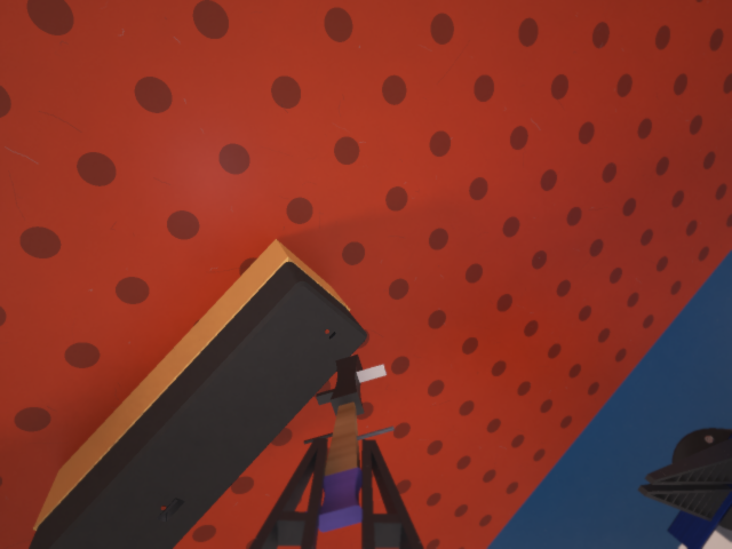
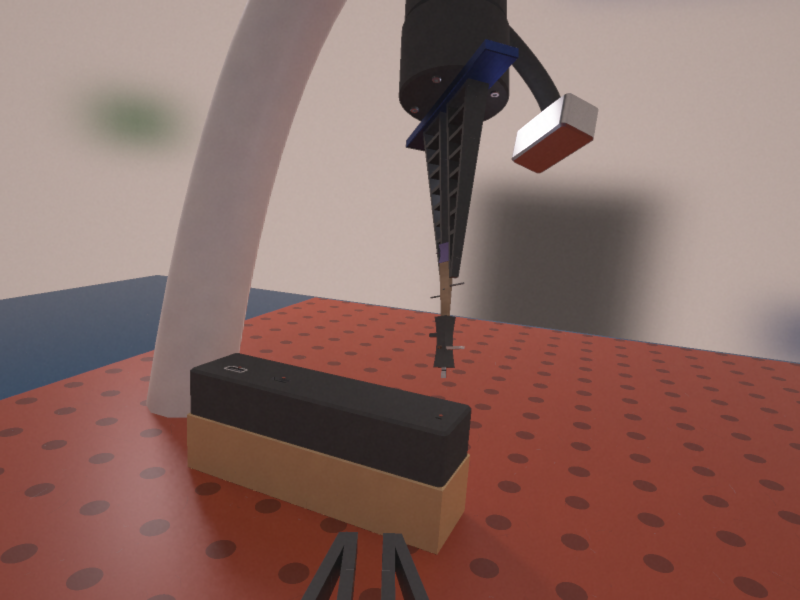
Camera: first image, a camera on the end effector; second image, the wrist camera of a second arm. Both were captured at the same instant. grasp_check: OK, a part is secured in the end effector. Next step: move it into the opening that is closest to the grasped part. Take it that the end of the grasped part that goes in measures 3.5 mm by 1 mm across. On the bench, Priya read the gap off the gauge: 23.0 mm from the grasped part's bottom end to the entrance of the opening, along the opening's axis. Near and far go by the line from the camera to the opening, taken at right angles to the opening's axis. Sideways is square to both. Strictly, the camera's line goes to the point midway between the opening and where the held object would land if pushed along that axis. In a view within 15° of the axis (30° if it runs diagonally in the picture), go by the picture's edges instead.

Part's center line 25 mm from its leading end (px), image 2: [444, 331]
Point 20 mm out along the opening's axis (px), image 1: [346, 358]

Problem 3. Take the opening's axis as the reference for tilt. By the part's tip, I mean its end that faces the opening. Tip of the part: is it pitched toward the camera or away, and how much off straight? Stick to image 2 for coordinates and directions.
Toward, 22°

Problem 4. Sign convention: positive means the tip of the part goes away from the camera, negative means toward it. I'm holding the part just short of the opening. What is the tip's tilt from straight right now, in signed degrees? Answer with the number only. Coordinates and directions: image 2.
-22
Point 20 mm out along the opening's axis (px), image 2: [441, 383]
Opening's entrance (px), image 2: [438, 418]

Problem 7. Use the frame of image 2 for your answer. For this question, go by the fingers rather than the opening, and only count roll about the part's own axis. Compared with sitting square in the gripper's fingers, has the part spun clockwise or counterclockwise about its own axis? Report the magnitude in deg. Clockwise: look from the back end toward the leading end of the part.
Hard to tell from this view: probably between 8° clockwise and 30° counterclockwise. A closer look or another angle would help.
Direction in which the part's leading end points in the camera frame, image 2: [-0.04, 0.98, -0.18]
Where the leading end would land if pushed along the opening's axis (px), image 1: [333, 333]
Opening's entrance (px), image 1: [332, 335]
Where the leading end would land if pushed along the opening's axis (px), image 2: [440, 418]

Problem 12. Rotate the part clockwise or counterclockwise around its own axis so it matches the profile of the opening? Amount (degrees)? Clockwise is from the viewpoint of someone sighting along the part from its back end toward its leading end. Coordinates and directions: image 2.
Hard to tell from this view: probably between 23° counterclockwise and 61° counterclockwise. A closer look or another angle would help.
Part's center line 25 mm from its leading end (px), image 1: [348, 393]

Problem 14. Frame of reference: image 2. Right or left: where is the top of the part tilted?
left
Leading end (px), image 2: [443, 377]
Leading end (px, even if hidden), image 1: [350, 359]

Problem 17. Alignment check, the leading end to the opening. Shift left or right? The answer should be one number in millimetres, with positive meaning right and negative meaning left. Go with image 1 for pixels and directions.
-1
